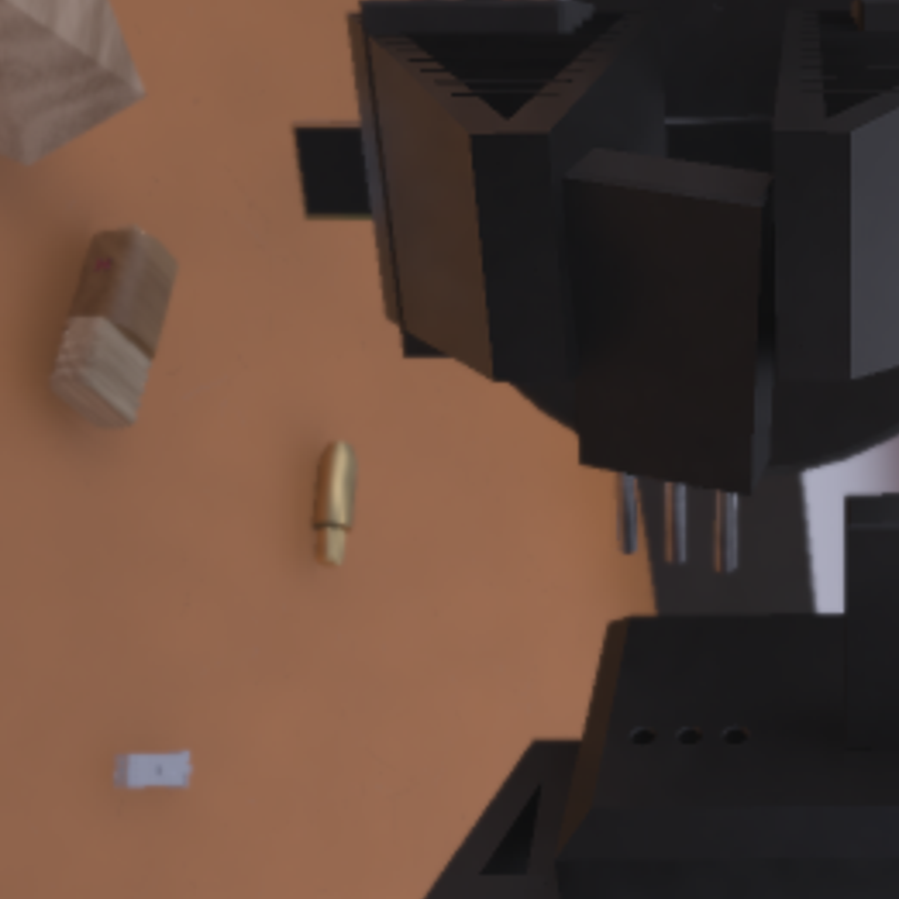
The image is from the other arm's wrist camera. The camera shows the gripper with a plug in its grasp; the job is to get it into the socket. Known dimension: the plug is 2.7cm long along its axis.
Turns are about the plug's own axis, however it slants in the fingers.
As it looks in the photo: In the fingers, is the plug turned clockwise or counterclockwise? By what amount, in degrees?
clockwise, 13.4°
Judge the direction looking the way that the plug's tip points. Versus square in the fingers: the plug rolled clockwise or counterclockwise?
clockwise
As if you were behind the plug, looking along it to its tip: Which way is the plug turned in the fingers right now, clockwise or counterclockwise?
clockwise
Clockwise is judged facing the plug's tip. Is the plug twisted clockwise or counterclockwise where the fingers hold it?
counterclockwise
